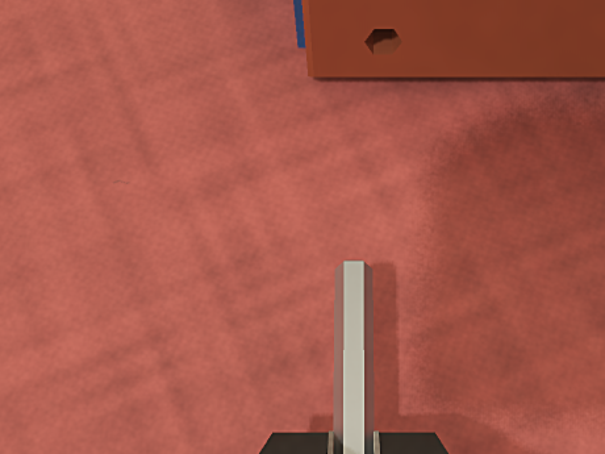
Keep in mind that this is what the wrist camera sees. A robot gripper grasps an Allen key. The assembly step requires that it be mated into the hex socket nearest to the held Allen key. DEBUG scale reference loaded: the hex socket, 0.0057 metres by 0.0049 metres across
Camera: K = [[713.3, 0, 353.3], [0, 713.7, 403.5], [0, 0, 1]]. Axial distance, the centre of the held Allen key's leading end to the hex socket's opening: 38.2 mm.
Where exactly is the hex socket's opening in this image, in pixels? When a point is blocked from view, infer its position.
[383, 42]
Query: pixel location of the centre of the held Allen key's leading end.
[353, 267]
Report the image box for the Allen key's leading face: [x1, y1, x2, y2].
[335, 258, 371, 275]
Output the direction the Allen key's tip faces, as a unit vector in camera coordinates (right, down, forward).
[0.00, -0.95, 0.30]
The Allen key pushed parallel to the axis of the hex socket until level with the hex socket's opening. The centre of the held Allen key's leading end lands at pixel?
[353, 37]
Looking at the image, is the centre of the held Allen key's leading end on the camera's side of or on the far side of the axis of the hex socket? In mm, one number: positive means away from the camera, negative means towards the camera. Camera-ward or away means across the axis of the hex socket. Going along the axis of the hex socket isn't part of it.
-0.9
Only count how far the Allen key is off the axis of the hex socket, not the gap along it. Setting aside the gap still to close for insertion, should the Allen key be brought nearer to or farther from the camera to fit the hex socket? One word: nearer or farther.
farther
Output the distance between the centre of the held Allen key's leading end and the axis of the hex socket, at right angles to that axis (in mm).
4.5 mm
